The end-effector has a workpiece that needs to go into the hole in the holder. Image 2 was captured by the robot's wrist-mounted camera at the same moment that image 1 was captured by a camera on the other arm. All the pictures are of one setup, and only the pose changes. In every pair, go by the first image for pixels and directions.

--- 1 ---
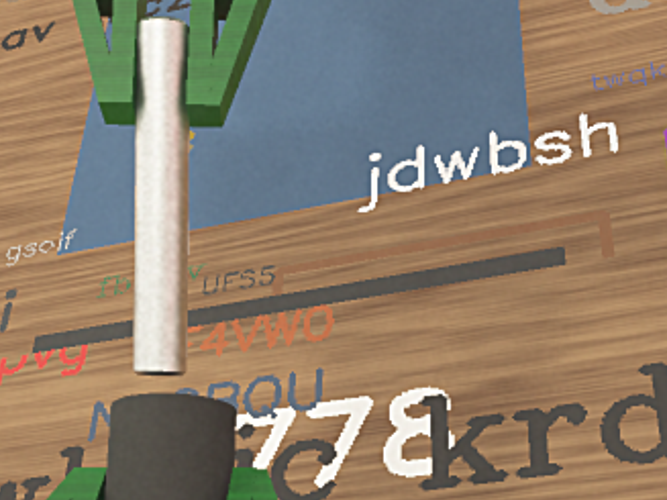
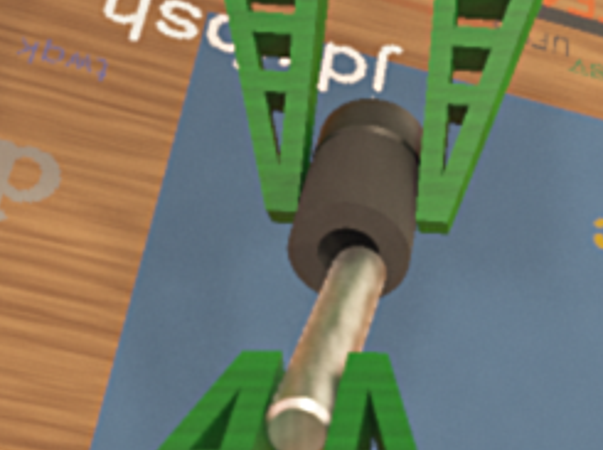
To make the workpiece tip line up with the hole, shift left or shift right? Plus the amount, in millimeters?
2 mm right
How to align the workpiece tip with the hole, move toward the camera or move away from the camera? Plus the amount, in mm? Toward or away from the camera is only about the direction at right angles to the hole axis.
0 mm
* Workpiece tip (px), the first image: [160, 375]

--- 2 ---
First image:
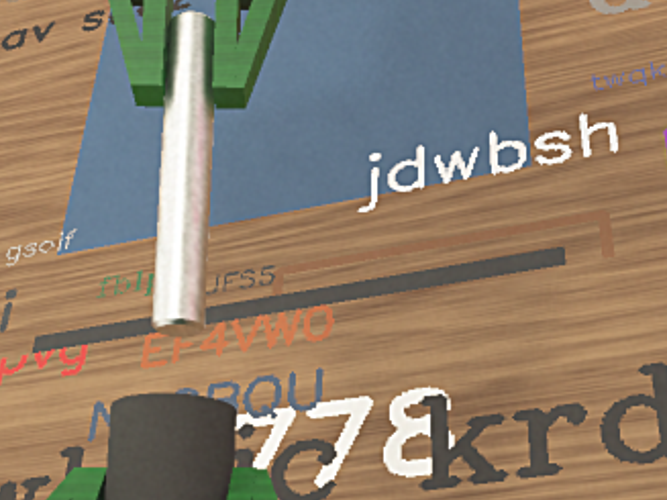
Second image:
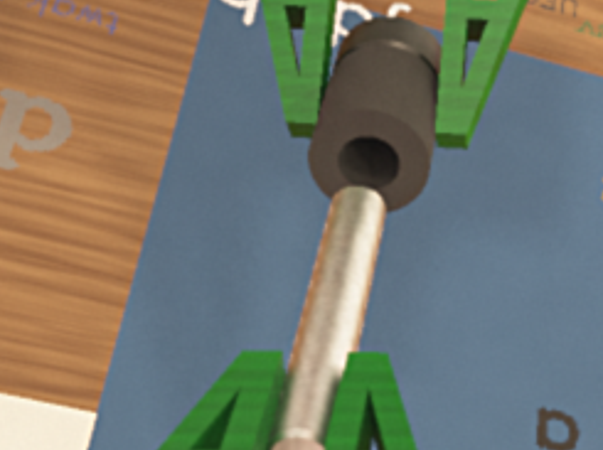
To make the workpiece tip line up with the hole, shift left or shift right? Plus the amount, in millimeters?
0 mm
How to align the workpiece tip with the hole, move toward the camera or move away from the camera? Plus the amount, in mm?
0 mm
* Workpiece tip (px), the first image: [178, 330]

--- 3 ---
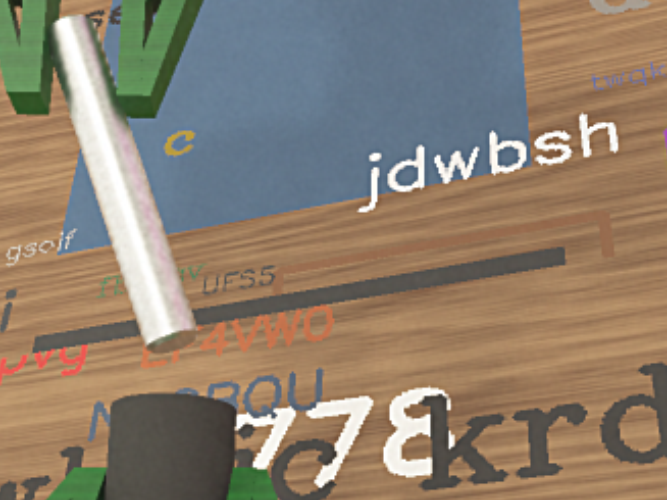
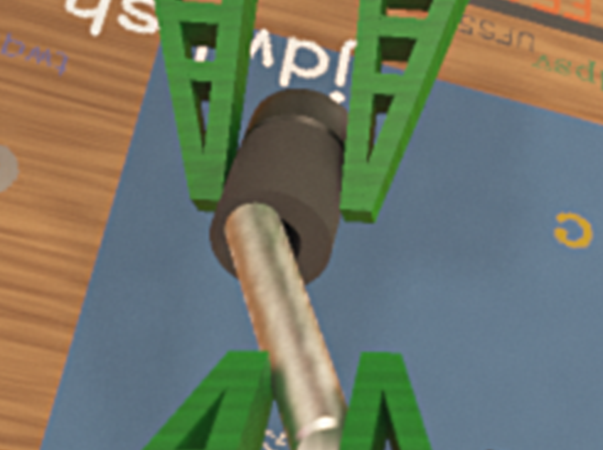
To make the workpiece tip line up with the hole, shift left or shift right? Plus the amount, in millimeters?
0 mm
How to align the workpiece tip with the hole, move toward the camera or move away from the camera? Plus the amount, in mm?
7 mm away
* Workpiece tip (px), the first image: [173, 345]

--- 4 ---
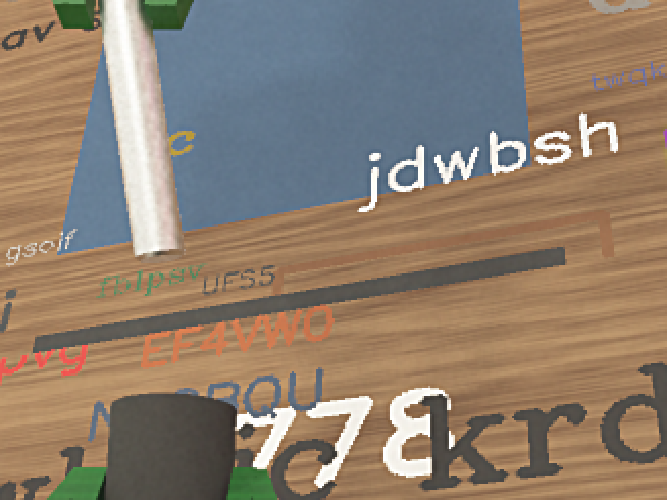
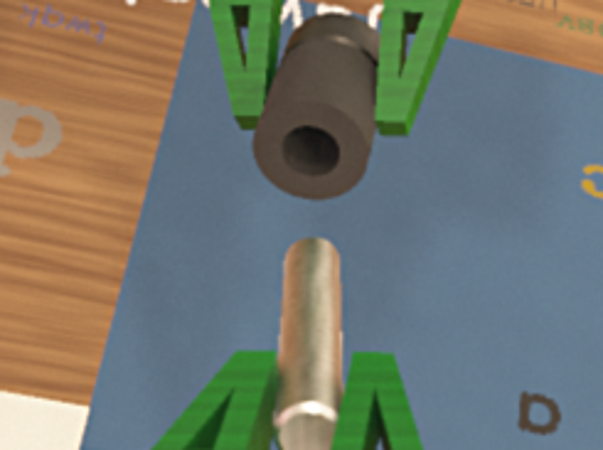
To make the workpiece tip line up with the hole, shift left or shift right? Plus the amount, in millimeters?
3 mm right
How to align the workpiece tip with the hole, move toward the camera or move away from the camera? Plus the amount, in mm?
4 mm toward
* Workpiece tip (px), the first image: [160, 259]
